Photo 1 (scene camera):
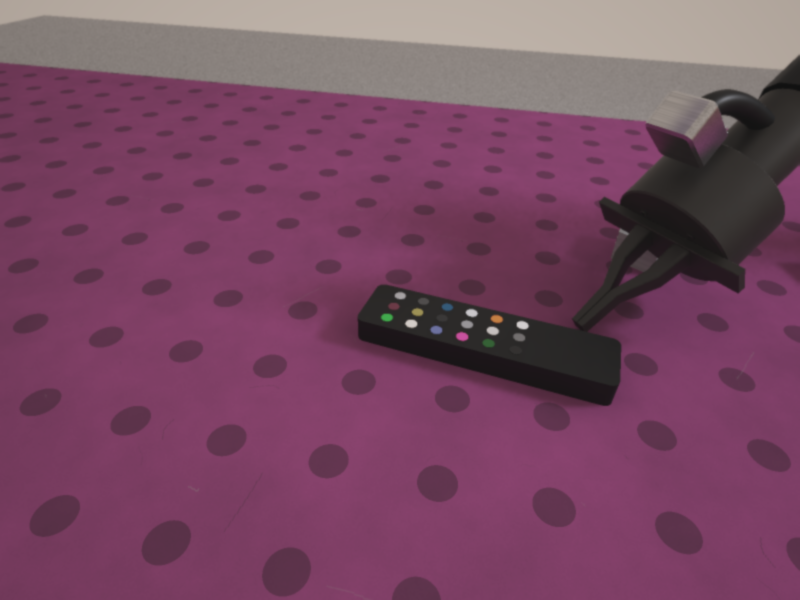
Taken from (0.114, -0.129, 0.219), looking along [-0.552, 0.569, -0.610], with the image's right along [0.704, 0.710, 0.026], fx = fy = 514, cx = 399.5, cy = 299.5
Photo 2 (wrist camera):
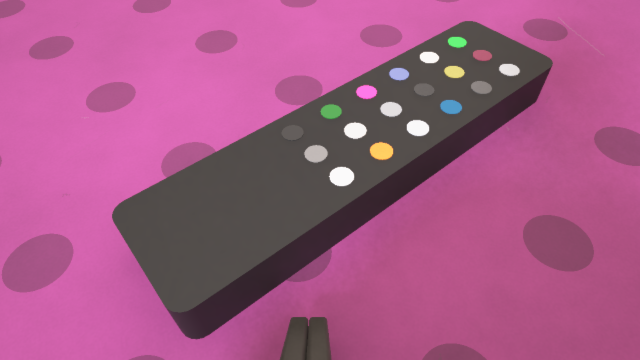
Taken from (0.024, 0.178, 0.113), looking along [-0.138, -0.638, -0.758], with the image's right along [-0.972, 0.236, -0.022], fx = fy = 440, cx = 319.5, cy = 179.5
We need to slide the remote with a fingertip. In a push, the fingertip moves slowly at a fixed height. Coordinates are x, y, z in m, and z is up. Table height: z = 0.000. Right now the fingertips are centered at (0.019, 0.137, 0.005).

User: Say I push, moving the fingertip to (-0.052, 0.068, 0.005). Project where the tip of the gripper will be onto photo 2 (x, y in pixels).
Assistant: (455, 113)

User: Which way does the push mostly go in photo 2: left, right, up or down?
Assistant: up

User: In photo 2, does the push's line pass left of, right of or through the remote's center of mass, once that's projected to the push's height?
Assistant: Right of it

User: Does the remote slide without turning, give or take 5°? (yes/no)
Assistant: no

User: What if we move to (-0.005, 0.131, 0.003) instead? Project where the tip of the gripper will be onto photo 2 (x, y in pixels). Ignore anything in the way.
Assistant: (393, 299)

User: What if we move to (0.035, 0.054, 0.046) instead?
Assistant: (189, 23)
